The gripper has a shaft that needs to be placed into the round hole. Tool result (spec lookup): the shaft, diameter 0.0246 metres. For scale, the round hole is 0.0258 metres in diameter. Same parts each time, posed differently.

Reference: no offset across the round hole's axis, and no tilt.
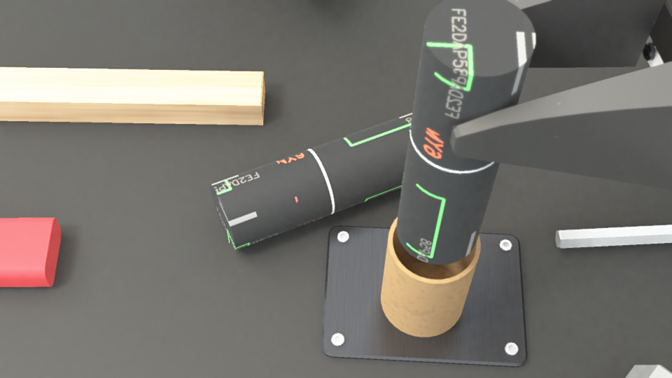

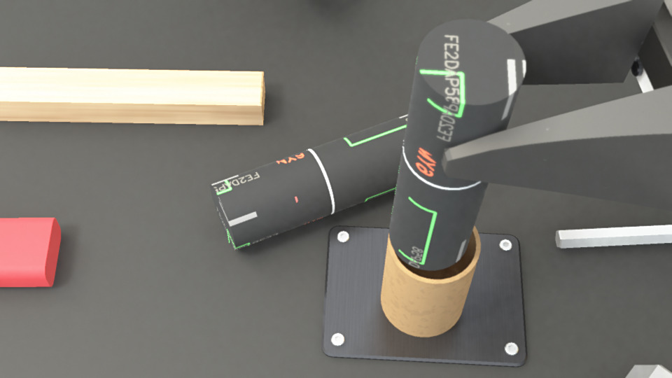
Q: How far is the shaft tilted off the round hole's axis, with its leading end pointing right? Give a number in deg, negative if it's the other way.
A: -1

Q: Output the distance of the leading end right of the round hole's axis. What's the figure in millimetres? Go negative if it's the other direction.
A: -2.2

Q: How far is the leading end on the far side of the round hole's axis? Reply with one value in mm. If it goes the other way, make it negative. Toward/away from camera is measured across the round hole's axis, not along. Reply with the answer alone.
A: 1.8
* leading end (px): (428, 234)
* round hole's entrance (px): (434, 242)
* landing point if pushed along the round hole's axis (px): (428, 235)
